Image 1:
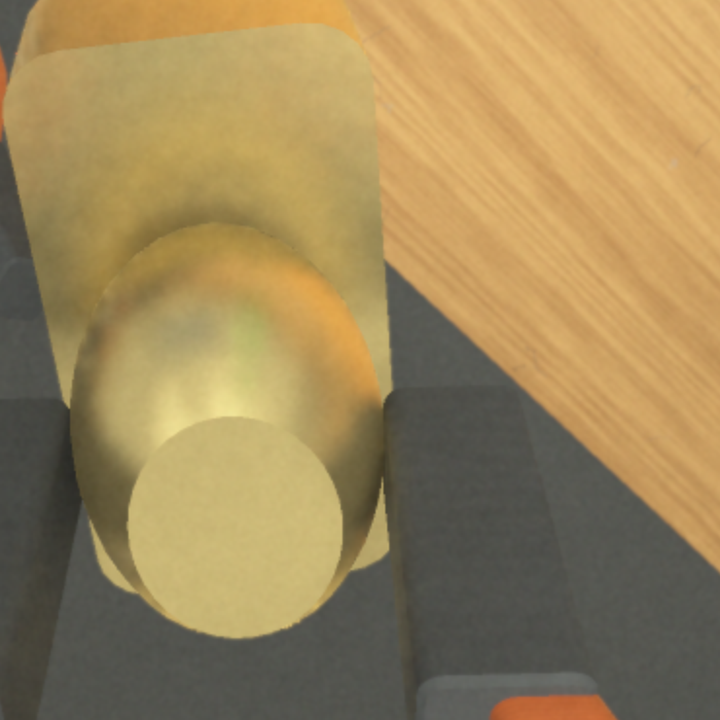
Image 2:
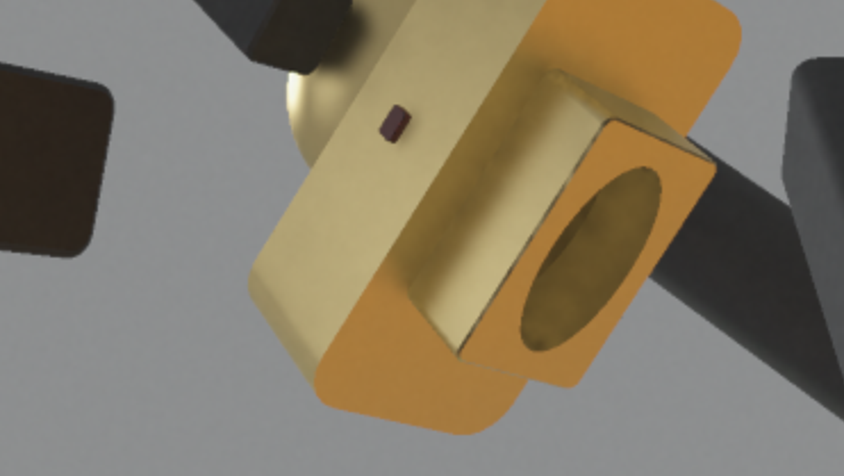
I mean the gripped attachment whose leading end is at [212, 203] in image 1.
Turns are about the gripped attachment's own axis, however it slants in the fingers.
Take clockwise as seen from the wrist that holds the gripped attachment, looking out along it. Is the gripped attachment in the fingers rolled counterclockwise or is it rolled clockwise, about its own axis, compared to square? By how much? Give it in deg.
Counterclockwise, 3 deg
